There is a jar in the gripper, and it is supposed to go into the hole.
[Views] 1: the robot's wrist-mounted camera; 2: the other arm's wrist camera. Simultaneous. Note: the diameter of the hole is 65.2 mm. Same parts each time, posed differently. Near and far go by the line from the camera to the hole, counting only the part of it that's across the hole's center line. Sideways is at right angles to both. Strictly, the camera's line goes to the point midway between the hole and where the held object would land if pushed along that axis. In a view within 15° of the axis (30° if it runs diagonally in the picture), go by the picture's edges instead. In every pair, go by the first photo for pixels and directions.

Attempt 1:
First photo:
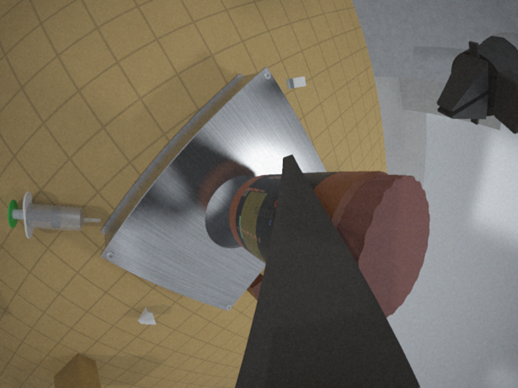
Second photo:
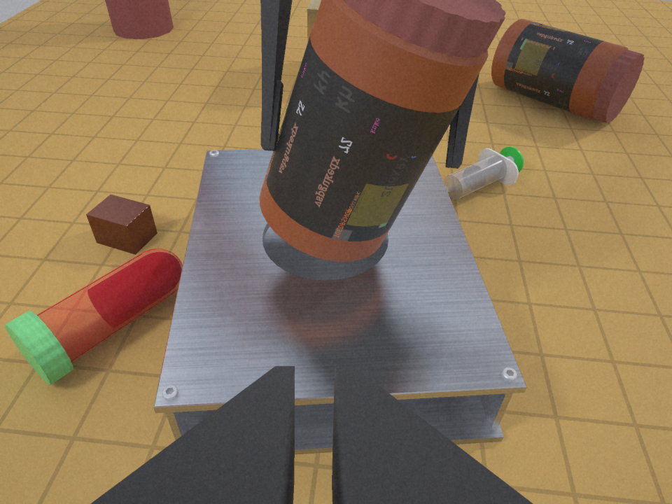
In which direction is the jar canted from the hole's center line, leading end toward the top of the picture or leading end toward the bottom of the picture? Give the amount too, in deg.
6° down

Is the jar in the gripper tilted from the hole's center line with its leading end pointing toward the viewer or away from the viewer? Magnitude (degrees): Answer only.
17° away

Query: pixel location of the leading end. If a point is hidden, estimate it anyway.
(266, 214)

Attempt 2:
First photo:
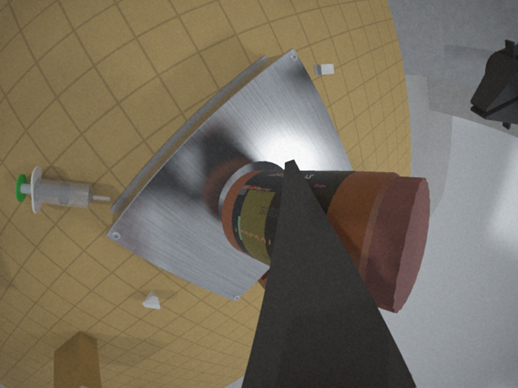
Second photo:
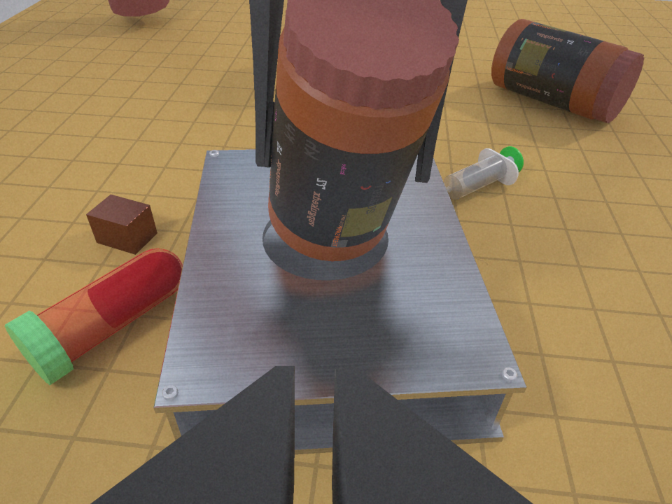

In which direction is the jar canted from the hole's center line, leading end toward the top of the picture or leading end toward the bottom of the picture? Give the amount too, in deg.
18° down

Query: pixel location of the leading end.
(257, 212)

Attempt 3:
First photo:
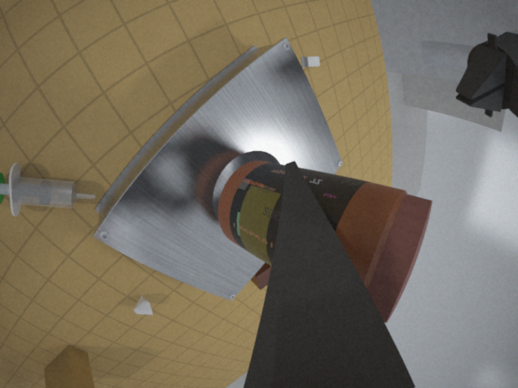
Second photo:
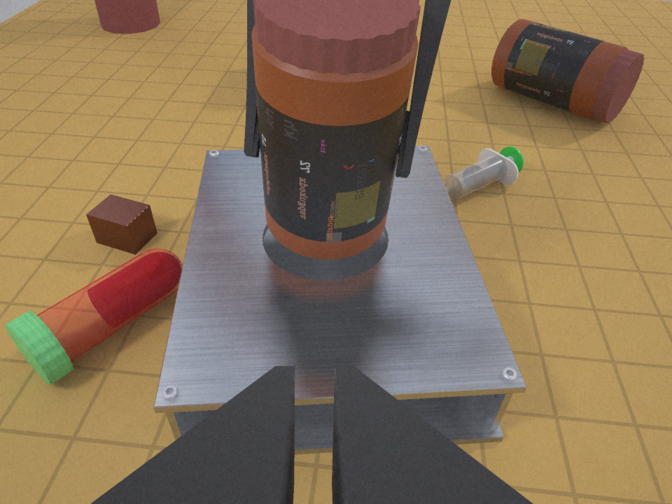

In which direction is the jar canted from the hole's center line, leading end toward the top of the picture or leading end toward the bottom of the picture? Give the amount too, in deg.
9° down

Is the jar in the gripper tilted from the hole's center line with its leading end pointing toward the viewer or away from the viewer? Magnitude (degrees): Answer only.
1° toward

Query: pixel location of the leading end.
(253, 203)

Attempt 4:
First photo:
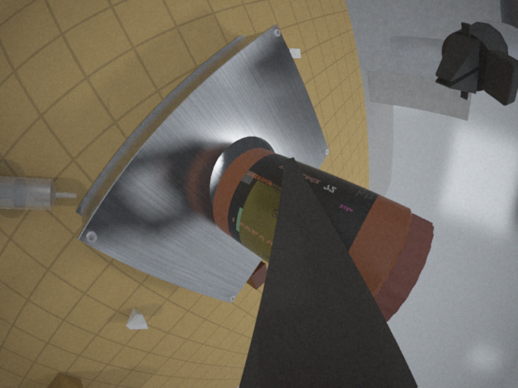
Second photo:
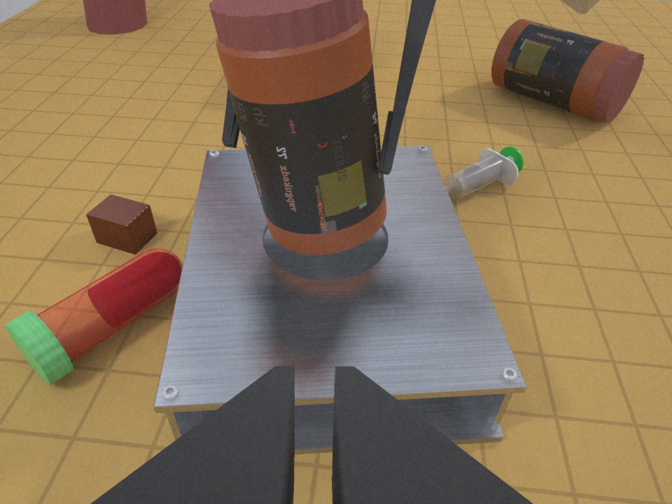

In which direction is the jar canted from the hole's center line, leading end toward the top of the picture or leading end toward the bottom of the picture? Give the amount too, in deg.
5° up

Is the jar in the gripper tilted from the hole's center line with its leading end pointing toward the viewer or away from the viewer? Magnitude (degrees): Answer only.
8° toward

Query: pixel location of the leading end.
(246, 191)
